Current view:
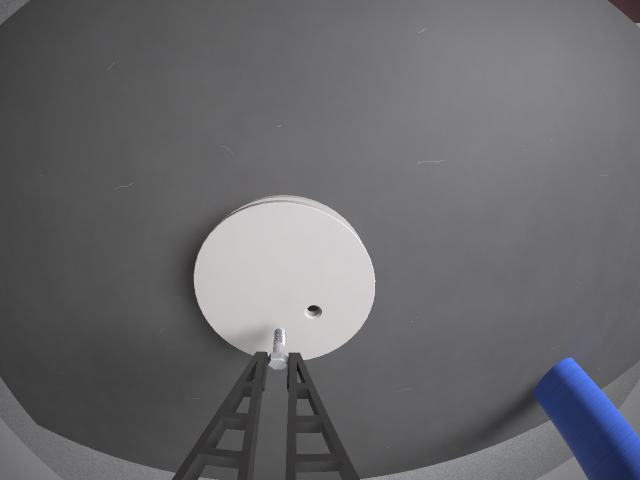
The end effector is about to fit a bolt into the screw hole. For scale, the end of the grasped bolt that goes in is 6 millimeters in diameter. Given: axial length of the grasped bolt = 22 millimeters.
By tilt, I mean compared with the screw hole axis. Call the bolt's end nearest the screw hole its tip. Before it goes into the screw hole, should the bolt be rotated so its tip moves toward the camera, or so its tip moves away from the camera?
It should be rotated so its tip moves away from the camera.

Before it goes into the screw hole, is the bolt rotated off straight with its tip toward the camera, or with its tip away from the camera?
It's rotated with its tip toward the camera.

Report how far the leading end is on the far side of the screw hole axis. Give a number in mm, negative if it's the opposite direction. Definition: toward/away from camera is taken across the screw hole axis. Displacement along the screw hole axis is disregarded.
8.0

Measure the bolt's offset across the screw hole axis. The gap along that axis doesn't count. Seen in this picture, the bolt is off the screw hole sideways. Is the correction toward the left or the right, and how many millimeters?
Toward the right, 17.6 mm

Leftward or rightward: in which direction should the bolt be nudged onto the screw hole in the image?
Rightward

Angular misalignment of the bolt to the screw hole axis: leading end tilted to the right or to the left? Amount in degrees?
left, 1°
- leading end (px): (279, 331)
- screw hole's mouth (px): (313, 312)
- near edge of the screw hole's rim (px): (313, 306)
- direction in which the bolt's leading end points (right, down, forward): [-0.05, -0.51, 0.86]
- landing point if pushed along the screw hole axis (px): (280, 322)
